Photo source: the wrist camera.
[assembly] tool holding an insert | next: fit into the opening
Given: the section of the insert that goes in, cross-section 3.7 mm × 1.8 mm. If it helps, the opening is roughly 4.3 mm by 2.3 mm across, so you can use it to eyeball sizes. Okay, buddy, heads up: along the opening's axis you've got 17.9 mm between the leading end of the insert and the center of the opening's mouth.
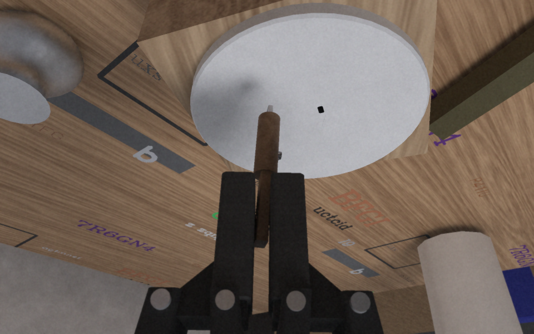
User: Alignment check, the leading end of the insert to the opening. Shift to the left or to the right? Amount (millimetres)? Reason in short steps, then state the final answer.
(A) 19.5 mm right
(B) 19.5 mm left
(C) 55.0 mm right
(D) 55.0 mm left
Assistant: Tip at [270, 108], opening at [320, 109]
Gap along the axis ≈ 17.9 mm
Pushed straight in, it lands at [270, 73]
Its miss has a component of 48.6 px to the left
Scale that way ≈ 2.49 px/mm
Offset = 48.6 / 2.49 = 19.5 mm
=> A

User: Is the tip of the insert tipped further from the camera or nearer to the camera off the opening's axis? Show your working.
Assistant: Tip at [270, 108]
30 mm back along its center line: [264, 183]
If it were straight, that would be at [269, 180]
The difference has a component of 3.5 px further from the camera
At about 1.7 px/mm, that's 3.5 / 1.7 = 2.1 mm
Its rear end leans asin(2.1 / 30) = 4° that way, so its tip points nearer to the camera
=> Nearer

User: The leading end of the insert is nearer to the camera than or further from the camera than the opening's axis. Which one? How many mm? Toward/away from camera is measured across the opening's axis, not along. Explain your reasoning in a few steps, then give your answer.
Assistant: Tip at [270, 108], opening at [320, 109]
Gap along the axis ≈ 17.9 mm
Pushed straight in, it lands at [270, 73]
Its miss has a component of 39.5 px nearer to the camera
Scale that way ≈ 1.79 px/mm
Offset = 39.5 / 1.79 = 22.1 mm
=> 22.1 mm nearer

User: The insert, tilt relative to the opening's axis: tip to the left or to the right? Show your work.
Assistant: Tip at [270, 108]
30 mm back along its center line: [264, 183]
If it were straight, that would be at [269, 180]
The difference has a component of 5.6 px to the left
At about 3.18 px/mm, that's 5.6 / 3.18 = 1.8 mm
Its rear end leans asin(1.8 / 30) = 3° that way, so its tip points to the right
=> Right
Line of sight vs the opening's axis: 48°
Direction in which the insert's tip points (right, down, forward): [0.06, -0.87, 0.49]
